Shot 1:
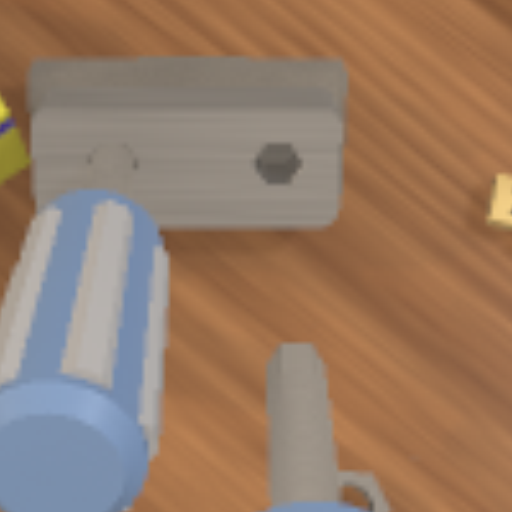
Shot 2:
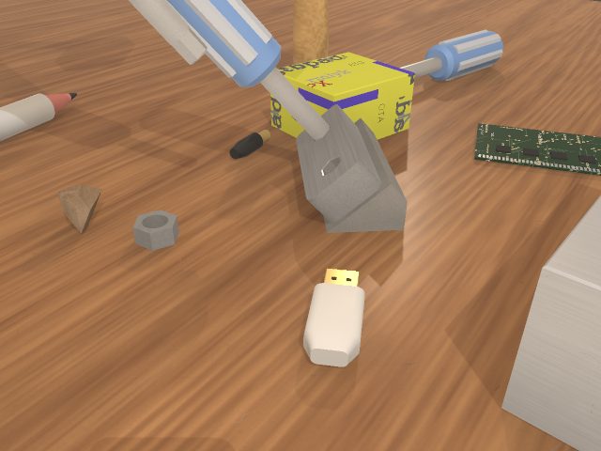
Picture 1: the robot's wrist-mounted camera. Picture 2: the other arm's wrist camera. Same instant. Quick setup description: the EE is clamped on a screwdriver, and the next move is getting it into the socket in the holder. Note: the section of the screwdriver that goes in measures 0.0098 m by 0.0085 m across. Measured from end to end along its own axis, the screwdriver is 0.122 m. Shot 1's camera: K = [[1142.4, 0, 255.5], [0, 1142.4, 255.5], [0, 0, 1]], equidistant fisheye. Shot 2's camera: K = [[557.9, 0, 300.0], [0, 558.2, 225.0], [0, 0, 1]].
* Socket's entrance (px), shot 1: [278, 164]
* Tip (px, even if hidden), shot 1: [295, 362]
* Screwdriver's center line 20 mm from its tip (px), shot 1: [300, 428]
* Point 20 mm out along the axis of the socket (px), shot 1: [283, 201]
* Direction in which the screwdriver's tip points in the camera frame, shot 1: [-0.01, -0.42, 0.91]
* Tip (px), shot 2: [199, 56]
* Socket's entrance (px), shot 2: [330, 165]
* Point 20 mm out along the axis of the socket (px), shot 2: [300, 133]
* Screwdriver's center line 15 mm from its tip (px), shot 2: [170, 25]
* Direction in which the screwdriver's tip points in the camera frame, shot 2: [0.64, 0.64, 0.43]
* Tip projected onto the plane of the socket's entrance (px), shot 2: [316, 176]
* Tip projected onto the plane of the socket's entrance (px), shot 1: [274, 197]
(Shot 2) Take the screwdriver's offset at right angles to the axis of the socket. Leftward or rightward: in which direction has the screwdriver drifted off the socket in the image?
Leftward
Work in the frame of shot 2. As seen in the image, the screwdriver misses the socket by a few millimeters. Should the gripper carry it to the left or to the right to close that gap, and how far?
To the right, 7 mm
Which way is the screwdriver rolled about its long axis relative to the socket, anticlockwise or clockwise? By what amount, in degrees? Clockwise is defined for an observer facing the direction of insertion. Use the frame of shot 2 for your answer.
Anticlockwise, 1°
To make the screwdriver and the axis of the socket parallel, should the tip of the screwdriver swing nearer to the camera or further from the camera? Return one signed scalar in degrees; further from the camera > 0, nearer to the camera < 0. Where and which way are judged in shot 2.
1
